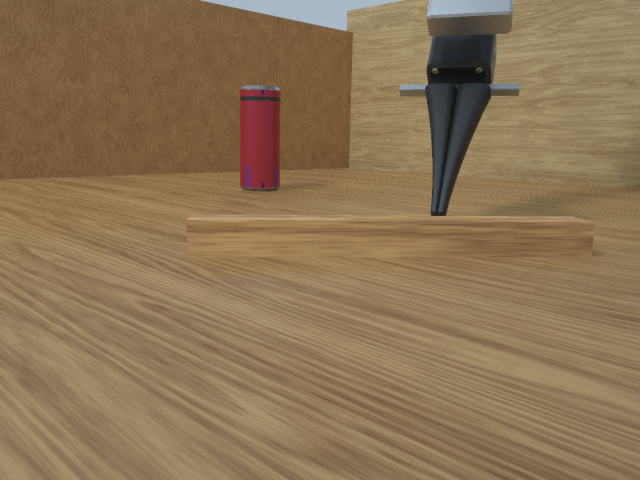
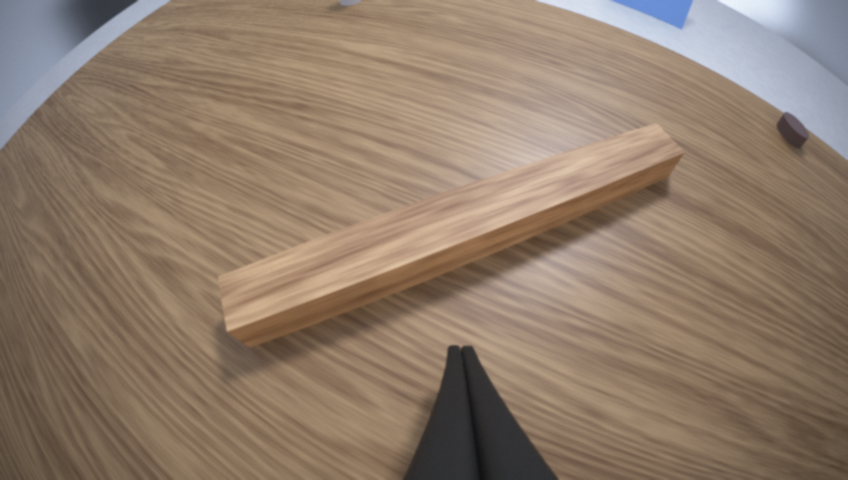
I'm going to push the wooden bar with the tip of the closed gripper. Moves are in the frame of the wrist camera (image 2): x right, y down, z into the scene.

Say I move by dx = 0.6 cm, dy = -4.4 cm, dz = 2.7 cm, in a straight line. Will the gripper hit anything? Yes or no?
Yes

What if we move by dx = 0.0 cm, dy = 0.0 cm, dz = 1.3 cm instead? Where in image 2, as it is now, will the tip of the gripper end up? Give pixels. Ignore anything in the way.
(456, 349)

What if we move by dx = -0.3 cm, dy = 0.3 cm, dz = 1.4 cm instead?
(448, 355)

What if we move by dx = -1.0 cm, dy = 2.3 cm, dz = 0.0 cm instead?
(432, 415)
